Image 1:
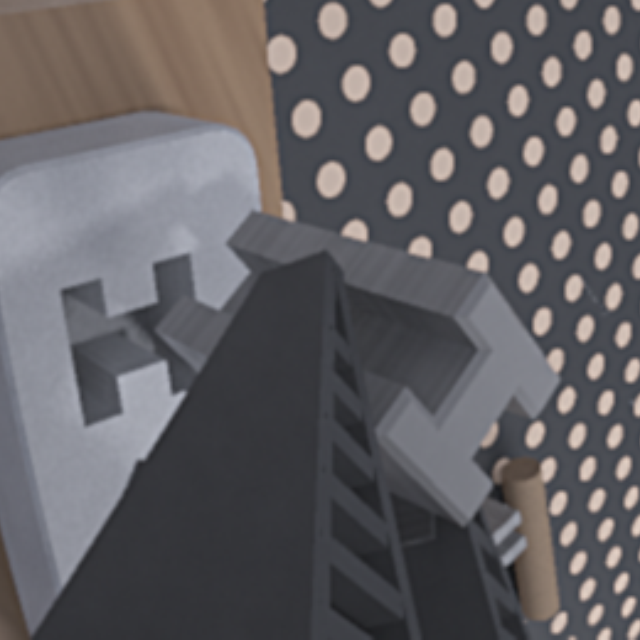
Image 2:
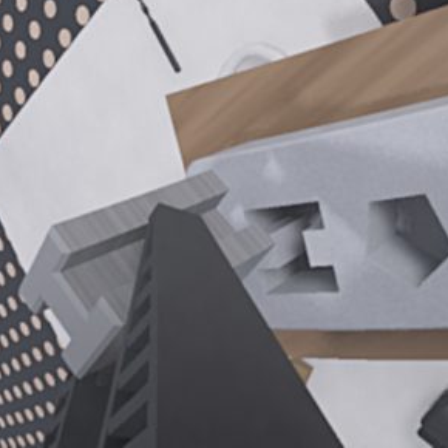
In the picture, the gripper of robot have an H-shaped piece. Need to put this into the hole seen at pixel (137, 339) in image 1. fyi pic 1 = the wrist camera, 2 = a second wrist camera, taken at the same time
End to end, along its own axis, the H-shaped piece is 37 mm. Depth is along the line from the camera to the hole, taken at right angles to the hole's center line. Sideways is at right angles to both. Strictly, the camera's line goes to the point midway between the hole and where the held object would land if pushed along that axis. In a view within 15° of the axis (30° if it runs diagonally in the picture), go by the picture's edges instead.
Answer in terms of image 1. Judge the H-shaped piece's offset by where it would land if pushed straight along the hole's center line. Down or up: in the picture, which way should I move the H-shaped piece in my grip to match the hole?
down
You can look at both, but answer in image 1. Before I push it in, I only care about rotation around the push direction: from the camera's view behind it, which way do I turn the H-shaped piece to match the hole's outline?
Clockwise
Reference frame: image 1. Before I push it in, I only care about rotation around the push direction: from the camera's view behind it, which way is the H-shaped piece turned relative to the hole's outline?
Counterclockwise
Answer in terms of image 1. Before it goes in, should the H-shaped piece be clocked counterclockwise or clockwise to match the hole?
clockwise
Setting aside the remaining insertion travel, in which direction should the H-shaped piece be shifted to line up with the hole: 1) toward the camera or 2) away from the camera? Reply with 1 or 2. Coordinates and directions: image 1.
1
